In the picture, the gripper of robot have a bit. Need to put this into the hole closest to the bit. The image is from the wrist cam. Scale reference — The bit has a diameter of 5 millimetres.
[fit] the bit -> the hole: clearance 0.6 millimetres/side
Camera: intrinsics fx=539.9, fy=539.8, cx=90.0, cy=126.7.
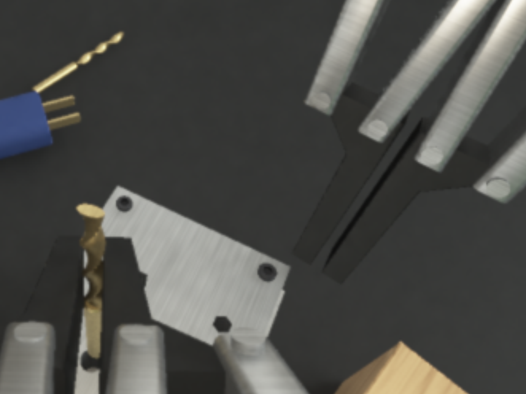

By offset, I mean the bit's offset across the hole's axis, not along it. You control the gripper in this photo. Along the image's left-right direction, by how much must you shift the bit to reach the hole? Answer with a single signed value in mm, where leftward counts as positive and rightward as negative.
+1.7 mm
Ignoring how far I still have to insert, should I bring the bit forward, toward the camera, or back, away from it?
I should bring it forward.
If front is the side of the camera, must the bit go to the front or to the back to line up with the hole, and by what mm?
To the front, 1.5 mm.
